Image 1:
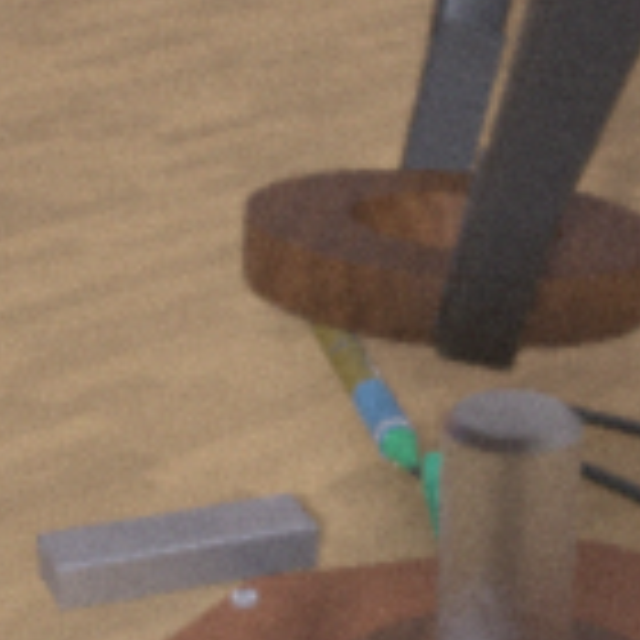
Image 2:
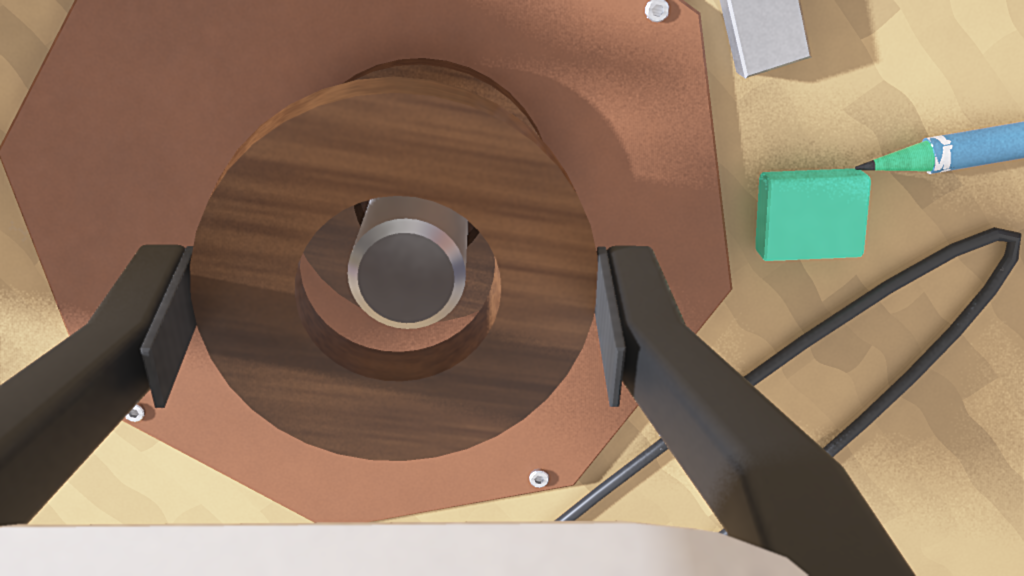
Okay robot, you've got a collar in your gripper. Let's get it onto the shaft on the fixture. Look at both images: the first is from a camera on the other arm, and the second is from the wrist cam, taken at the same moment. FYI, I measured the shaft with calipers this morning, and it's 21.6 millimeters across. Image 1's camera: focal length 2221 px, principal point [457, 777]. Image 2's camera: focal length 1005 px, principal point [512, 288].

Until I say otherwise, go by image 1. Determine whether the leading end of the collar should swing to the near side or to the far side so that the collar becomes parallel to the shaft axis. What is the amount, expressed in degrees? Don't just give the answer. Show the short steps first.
If it were straight, the collar would be seen about 69° from end-on
It's seen about 74° from end-on
Its tail end leans 74 - 69 = 5° to the far side, so its leading end points to the near side
Answer: 5 degrees to the far side
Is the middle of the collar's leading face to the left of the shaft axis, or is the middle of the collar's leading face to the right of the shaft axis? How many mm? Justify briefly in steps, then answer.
Leading end at [450, 286], shaft at [512, 412]
Gap along the axis ≈ 20.0 mm
Pushed straight on, it lands at [448, 412]
Its miss has a component of 64.1 px left
Scale that way ≈ 6.6 px/mm
Offset = 64.1 / 6.6 = 9.7 mm
Answer: 9.7 mm left
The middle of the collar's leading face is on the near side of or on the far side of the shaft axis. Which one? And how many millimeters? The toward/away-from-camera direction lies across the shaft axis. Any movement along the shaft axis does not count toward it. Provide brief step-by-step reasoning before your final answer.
Image 1: leading end at [450, 286], shaft at [512, 412]
Image 2: leading end at [398, 266], shaft at [406, 278]
Let g be the gap along the axis, d the offset away from image 1's camera, and s the offset to the right in image 1
s ≈ -9.7 mm
In image 1 it looks 18.0 mm out along the axis: 0.92 g + 0.4 d + 0.01 s = 18.0
In image 2 it looks -1.5 mm across the axis (right is positive): 1.0 d + 0.09 s = -1.5
Solving: g = 19.9 mm, d = -0.6 mm
Answer: 0.6 mm to the near side
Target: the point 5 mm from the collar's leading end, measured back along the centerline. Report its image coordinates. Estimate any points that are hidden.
[453, 252]
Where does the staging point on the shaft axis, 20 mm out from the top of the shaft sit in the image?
[517, 286]
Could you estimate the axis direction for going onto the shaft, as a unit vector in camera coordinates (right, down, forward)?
[-0.02, 0.84, 0.55]
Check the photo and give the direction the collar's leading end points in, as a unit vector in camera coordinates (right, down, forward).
[-0.08, 0.88, 0.47]
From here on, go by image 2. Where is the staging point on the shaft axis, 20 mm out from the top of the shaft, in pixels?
[397, 322]
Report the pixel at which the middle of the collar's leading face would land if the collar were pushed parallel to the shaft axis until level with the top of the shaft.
[407, 227]
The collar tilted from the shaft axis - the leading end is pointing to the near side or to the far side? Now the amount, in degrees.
3 degrees to the near side
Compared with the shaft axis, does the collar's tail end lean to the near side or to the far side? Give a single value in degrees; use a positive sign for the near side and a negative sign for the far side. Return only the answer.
-3
